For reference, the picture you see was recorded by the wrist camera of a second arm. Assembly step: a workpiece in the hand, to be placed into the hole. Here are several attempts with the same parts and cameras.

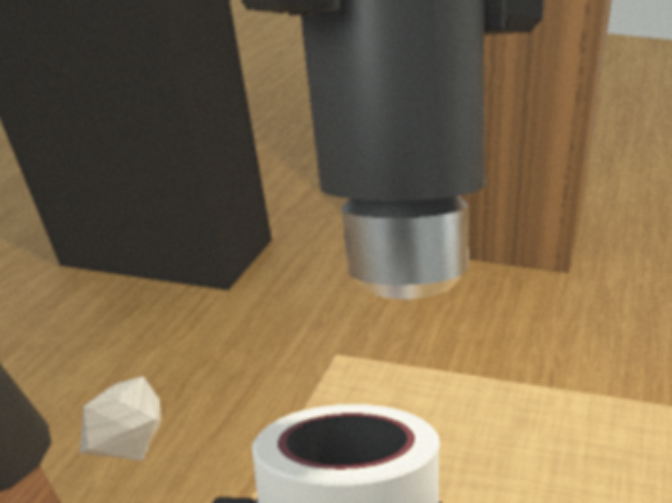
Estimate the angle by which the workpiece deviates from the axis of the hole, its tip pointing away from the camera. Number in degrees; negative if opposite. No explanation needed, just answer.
2
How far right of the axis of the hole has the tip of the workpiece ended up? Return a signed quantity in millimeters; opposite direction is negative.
9.8
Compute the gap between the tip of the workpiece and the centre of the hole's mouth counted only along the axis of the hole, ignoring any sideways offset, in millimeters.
22.1

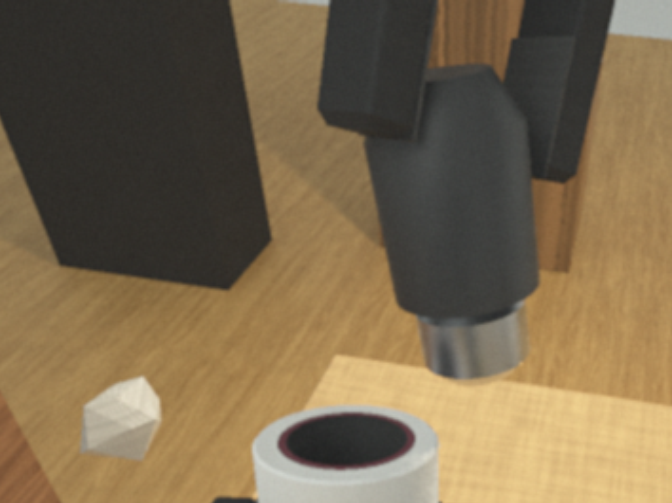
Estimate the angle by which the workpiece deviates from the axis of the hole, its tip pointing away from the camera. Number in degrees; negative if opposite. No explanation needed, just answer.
7
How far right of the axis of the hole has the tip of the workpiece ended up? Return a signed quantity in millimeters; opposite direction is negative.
20.8
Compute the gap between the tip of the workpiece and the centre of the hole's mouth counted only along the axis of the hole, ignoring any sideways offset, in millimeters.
7.2

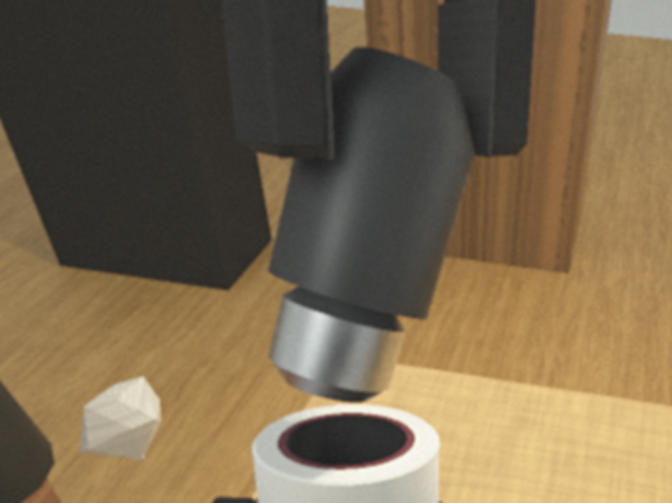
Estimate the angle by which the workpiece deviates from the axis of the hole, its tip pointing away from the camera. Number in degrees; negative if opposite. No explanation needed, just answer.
-8
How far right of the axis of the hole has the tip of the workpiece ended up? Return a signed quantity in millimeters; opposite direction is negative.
-2.8
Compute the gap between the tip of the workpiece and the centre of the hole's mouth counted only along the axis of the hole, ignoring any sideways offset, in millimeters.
8.6

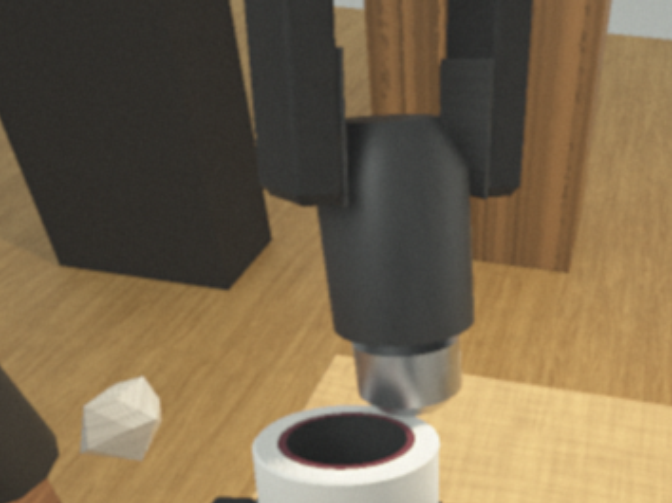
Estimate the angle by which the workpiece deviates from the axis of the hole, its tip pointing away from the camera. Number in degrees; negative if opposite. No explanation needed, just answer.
2
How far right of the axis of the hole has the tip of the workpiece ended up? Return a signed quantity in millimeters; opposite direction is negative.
10.4
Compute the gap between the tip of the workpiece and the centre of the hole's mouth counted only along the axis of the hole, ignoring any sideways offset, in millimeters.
0.7

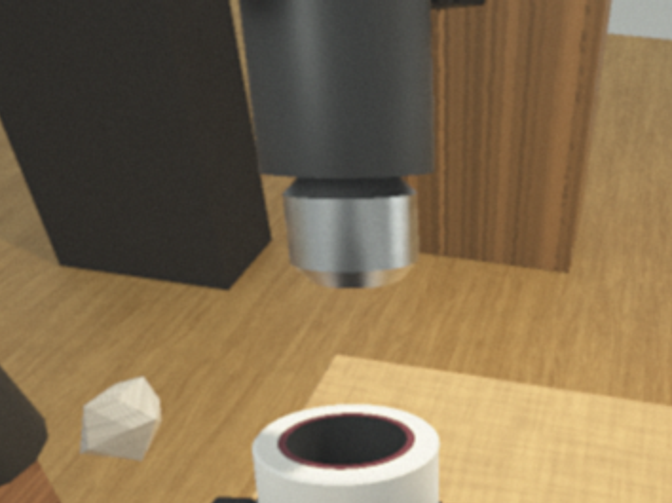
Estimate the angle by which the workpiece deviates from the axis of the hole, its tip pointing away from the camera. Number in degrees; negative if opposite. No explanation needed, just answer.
-2
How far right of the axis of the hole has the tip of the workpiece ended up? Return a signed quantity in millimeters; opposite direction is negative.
2.3
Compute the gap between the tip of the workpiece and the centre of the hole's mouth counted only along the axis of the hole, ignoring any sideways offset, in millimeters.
24.0

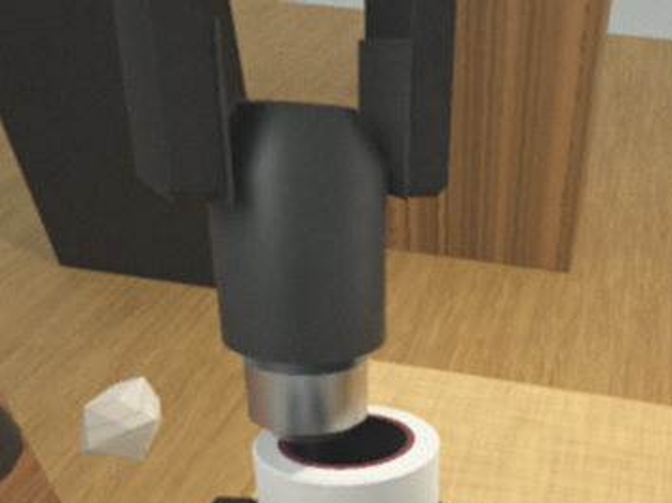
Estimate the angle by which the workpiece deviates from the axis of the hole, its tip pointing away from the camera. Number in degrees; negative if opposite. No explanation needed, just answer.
1
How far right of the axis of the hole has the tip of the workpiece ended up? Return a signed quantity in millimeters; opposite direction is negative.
-5.5
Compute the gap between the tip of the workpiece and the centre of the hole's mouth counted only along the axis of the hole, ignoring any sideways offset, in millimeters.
2.0

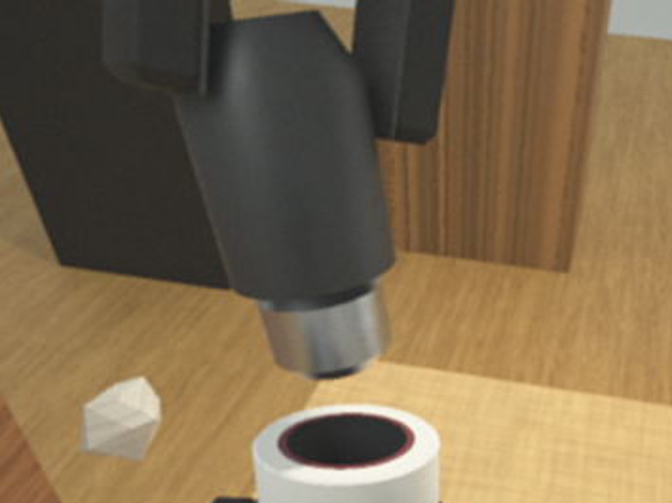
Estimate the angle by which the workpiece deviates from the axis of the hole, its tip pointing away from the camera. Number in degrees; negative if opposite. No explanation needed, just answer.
5
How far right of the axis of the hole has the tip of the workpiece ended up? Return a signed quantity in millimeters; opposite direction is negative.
-0.9
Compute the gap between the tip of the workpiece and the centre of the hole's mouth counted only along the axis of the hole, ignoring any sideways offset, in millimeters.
11.6
